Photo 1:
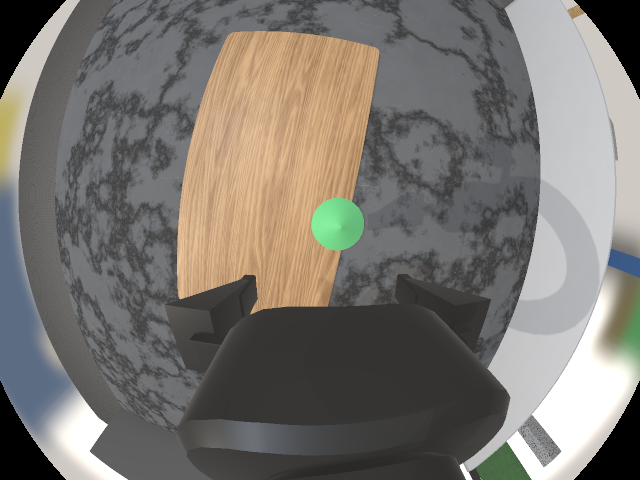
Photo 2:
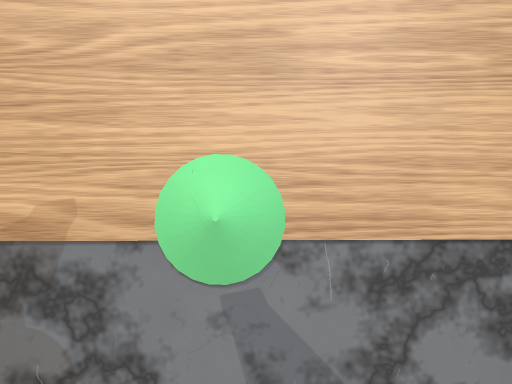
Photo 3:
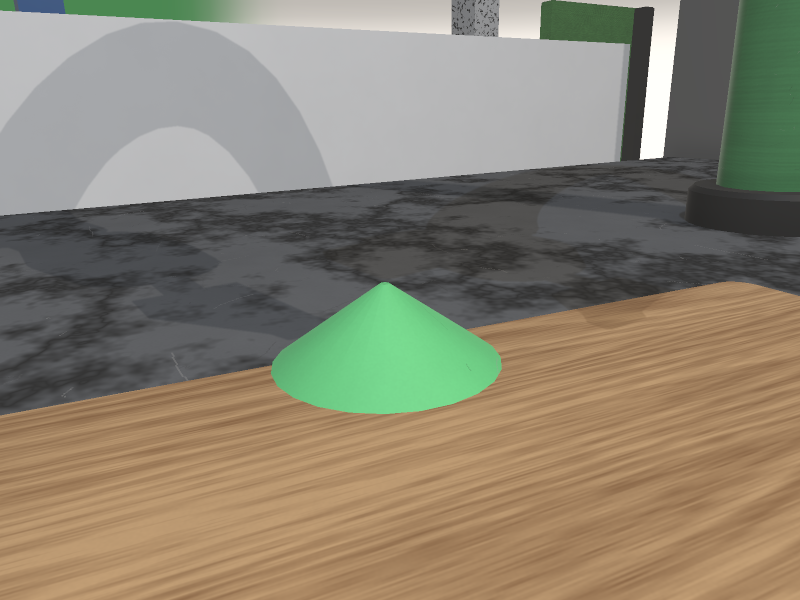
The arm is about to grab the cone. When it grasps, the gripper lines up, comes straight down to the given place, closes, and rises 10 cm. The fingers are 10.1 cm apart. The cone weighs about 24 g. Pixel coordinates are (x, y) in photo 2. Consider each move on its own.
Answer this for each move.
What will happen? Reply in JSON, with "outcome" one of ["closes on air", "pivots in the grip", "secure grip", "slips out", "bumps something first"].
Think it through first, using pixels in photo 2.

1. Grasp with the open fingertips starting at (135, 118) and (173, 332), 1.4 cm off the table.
Way in: clear.
Between the pads: nothing. They close 0.6 cm short of it.
Answer: {"outcome": "closes on air"}

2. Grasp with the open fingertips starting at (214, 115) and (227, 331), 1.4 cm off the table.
Way in: clear.
The fingers overlap it by 0.9 cm from their tips.
They meet a corner or a slope.
That's too steep for friction to hold.
Answer: {"outcome": "slips out"}
